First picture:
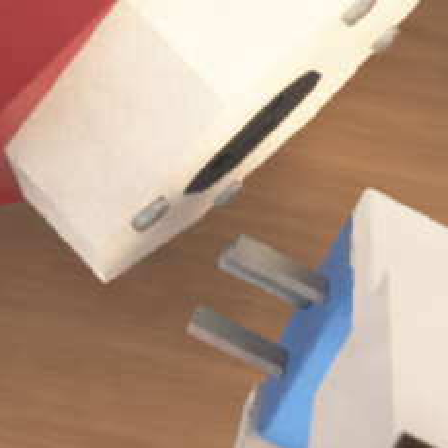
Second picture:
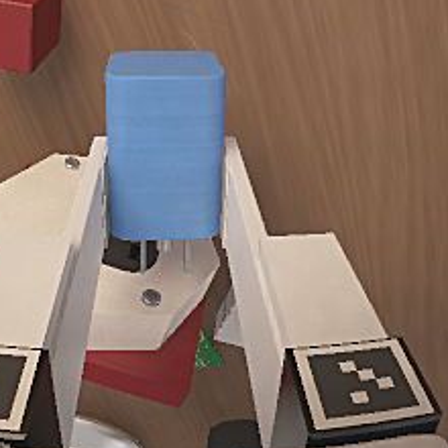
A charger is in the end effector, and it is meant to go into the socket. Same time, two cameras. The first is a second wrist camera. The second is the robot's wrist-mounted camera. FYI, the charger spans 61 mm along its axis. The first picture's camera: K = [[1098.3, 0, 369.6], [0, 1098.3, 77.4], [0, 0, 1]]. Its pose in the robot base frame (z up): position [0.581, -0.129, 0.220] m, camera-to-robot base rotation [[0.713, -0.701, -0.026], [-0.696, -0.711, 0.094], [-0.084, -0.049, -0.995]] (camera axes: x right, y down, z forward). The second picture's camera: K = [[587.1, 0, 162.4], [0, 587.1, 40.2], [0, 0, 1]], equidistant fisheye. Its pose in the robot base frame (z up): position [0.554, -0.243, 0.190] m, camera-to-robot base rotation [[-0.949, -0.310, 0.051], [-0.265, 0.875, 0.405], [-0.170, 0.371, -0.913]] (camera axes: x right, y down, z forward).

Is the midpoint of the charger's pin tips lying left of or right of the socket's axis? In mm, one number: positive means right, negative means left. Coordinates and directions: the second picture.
15.8
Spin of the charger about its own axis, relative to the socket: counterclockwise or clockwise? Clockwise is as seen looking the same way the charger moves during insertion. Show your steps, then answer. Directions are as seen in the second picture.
Across its tip, its midline runs from (140, 259) to (188, 258)
Matched to the socket, that would run from (141, 257) to (188, 260)
So it's rolled about 10° counterclockwise
Answer: Counterclockwise
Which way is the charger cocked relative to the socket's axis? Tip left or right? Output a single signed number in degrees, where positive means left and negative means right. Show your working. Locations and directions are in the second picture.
Tip at (164, 258)
50 mm back along its center line: (164, 101)
If it were straight, that would be at (216, 125)
The difference has a component of 57.4 px left
At about 3.82 px/mm, that's 57.4 / 3.82 = 15.0 mm
Its back end leans asin(15.0 / 50) = 17° that way, so its tip points right
Answer: -17
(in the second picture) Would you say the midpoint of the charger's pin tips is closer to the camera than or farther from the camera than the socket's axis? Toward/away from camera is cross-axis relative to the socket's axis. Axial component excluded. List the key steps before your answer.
The second picture: tip at (164, 258), socket at (119, 235)
The first picture: tip at (217, 267), socket at (255, 133)
Let g be the gap along the axis, d the offset away from the second picture's camera, and s the offset to the right in the second picture
s ≈ 15.8 mm
In the second picture it looks -2.8 mm out along the axis: 0.73 g + 0.68 d - 0.04 s = -2.8
In the first picture it looks 10.4 mm out along the axis: 0.99 g + 0.13 d + 0.01 s = 10.4
Solving: g = 12.5 mm, d = -16.6 mm
Answer: Closer
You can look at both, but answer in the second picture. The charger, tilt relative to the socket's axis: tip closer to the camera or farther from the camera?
Closer
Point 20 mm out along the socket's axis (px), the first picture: (341, 222)
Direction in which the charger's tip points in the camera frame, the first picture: [-0.88, -0.47, -0.09]
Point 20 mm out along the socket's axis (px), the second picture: (133, 191)
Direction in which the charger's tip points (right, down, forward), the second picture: [0.00, 0.98, 0.19]
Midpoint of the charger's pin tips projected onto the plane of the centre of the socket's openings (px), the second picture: (153, 284)
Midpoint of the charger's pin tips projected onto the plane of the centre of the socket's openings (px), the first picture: (160, 206)
